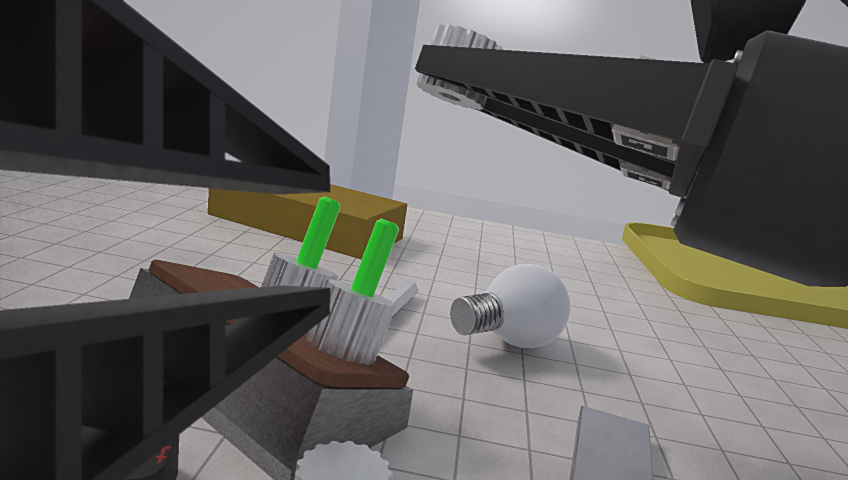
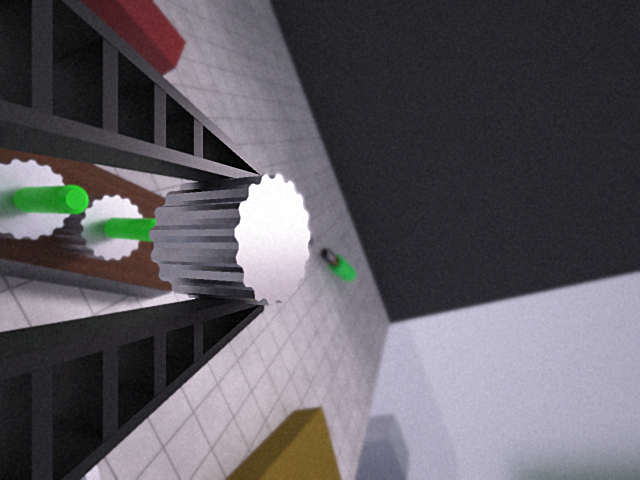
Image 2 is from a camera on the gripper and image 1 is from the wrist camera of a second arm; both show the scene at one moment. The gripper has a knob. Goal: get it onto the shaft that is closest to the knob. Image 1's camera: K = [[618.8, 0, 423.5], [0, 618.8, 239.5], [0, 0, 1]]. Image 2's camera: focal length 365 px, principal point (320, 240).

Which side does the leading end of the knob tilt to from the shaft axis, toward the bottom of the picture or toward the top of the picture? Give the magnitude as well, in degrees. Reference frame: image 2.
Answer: 3 degrees down
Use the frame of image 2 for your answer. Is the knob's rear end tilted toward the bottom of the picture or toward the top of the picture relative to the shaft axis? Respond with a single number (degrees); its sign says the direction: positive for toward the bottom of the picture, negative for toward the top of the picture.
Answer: -3
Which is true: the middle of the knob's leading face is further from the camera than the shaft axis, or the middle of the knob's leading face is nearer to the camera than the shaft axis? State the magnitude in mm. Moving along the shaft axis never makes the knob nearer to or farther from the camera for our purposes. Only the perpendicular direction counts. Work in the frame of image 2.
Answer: 0.7 mm nearer
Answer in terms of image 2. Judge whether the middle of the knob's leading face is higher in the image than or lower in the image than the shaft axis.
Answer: Lower
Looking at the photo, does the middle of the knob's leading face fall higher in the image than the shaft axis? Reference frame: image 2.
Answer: No
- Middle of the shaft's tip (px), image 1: (389, 221)
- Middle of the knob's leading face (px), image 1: (449, 96)
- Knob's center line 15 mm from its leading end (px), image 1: (464, 54)
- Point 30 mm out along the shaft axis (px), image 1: (422, 136)
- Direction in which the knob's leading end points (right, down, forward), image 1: [-0.34, 0.94, 0.06]
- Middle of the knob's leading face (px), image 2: (199, 240)
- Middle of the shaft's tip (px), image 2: (76, 199)
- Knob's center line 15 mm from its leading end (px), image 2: (256, 240)
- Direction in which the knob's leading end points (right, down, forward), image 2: [-0.89, 0.00, 0.46]
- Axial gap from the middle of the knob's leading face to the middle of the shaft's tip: 47.2 mm
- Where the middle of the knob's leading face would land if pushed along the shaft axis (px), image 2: (73, 231)
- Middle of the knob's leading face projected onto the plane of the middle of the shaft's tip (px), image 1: (399, 225)
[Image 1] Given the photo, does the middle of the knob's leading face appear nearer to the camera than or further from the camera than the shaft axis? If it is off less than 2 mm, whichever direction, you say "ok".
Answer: Further
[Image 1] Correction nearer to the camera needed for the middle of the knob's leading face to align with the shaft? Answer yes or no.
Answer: Yes
